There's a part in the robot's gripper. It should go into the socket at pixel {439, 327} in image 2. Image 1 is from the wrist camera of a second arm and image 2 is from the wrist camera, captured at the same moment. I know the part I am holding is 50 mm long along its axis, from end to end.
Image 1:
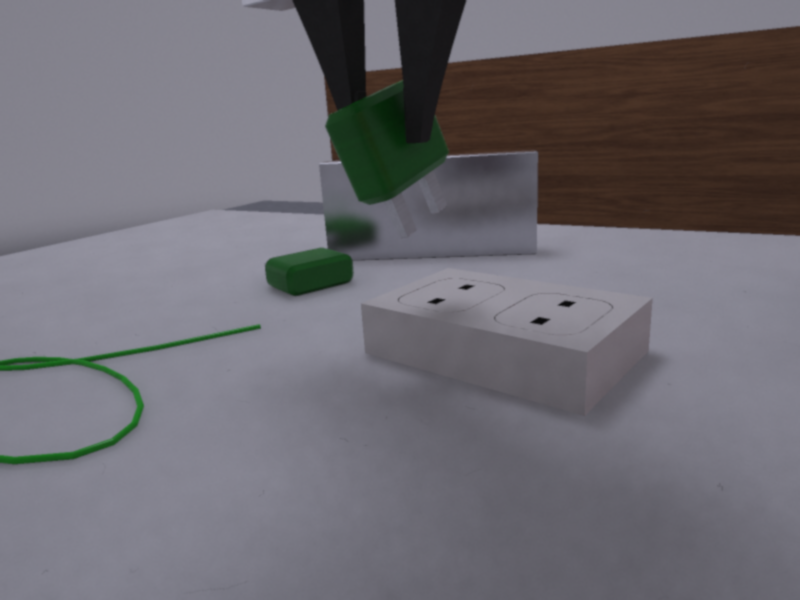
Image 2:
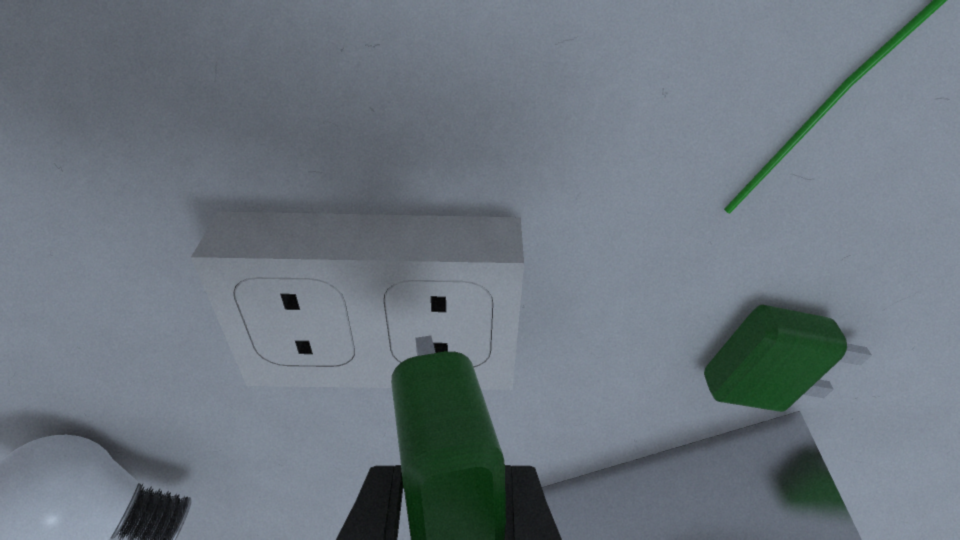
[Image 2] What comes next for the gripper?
Swing the part's rear end 11° to the left and 16° away from the viewer, pivoting on its tip. Shift the part 2.2 mm to the right and 17.0 mm away from the viewer. Then guide it straight in.
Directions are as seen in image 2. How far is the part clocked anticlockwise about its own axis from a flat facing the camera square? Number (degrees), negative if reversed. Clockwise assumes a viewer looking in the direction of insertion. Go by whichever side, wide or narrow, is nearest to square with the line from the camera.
-5
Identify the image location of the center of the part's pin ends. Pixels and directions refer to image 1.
(424, 222)
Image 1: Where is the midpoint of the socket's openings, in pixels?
(451, 293)
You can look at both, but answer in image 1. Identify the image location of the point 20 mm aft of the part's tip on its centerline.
(404, 173)
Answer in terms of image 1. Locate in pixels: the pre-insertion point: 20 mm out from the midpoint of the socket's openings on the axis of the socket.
(450, 247)
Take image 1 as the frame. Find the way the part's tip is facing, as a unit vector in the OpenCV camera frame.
[0.38, 0.86, 0.35]
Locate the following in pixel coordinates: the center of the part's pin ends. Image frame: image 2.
(427, 380)
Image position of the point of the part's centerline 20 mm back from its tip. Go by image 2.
(438, 433)
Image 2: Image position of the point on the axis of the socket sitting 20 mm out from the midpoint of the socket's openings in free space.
(435, 377)
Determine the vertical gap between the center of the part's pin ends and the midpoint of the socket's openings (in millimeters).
33.6
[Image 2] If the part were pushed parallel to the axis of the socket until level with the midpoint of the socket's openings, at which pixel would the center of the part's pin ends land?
(435, 290)
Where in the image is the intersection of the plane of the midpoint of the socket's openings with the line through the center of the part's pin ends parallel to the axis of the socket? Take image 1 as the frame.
(428, 305)
